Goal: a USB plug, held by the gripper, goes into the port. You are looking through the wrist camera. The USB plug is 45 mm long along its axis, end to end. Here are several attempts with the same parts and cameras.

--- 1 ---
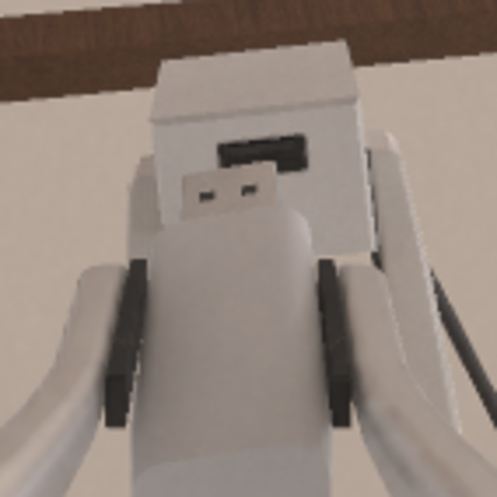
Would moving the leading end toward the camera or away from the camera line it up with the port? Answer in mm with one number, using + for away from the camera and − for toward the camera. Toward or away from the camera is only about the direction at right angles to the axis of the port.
3.8
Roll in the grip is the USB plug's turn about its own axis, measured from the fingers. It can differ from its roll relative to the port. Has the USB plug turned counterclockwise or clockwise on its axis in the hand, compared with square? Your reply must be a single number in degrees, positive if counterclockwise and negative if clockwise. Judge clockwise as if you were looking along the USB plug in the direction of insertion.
9
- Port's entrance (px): [262, 156]
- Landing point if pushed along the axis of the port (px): [232, 130]
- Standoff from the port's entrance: 15.1 mm

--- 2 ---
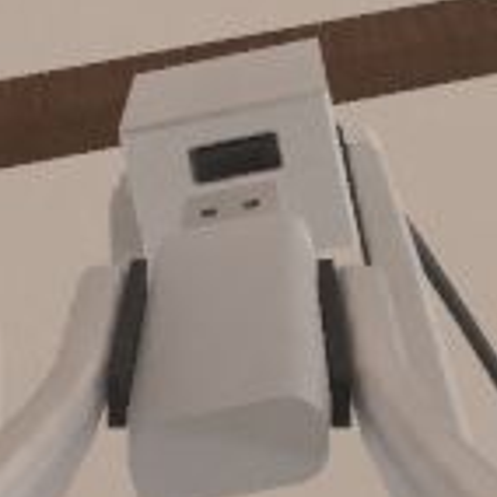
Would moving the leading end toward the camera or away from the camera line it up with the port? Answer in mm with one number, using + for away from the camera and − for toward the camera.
-0.1
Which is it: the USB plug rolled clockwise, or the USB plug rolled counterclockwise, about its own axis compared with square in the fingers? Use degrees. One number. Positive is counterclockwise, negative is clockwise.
12
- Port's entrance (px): [235, 158]
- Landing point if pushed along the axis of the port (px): [235, 158]
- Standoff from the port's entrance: 13.8 mm

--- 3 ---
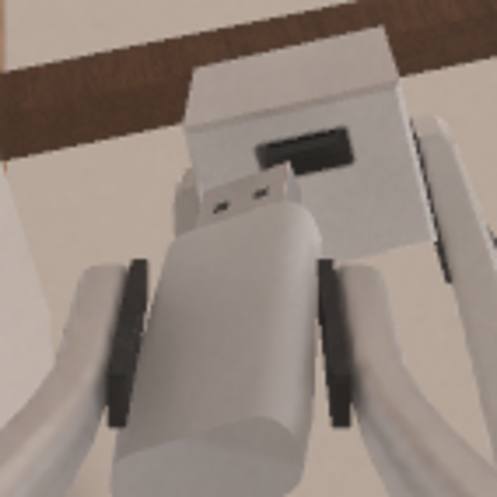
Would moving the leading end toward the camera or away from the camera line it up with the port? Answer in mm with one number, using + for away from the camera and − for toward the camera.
-1.3
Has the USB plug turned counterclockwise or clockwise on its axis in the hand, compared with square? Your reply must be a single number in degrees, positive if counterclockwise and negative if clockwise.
22
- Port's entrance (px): [304, 154]
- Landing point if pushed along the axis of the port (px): [253, 164]
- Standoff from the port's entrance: 7.7 mm

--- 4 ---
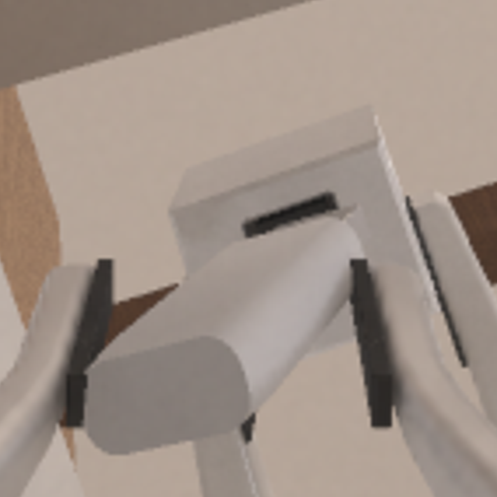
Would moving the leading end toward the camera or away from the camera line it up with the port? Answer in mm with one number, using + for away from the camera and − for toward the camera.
1.4
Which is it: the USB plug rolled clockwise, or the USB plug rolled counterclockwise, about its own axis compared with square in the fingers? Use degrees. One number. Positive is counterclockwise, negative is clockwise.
20
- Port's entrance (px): [293, 227]
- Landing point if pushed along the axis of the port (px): [323, 217]
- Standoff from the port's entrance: 6.3 mm

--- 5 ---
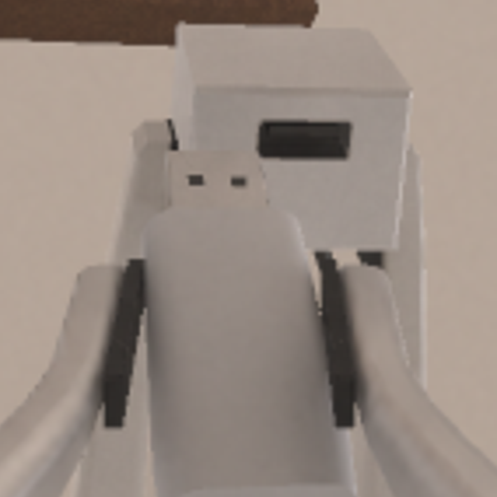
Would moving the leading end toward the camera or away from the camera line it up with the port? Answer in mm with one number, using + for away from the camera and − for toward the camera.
4.8
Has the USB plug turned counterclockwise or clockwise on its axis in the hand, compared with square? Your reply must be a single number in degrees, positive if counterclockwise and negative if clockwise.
-7
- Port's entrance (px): [304, 139]
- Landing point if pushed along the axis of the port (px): [205, 144]
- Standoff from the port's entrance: 5.5 mm

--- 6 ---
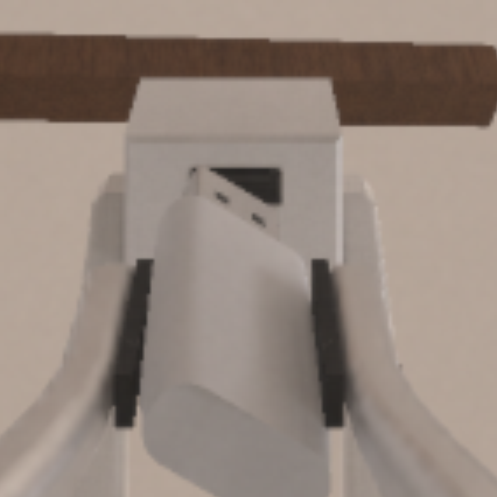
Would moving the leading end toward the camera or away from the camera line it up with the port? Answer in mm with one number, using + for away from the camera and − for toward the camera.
2.9
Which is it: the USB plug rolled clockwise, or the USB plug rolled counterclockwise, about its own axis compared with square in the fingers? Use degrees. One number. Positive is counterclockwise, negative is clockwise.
-32
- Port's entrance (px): [235, 186]
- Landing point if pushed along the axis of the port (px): [231, 165]
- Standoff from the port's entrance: 11.0 mm

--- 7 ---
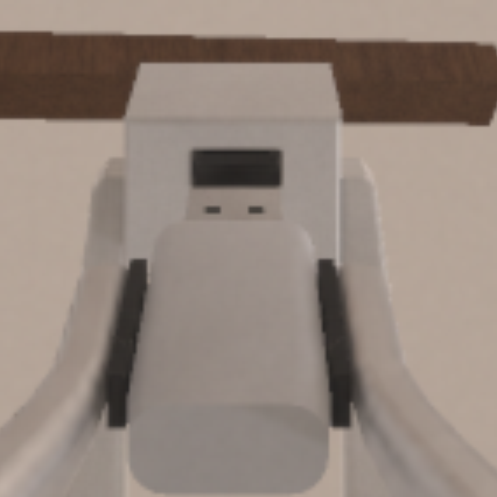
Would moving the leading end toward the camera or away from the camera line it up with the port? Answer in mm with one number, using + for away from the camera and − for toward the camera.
0.0
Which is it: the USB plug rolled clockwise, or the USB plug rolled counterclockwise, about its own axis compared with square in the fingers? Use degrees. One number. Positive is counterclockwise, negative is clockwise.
0
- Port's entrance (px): [235, 168]
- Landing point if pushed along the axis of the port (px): [235, 168]
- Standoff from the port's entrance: 11.3 mm
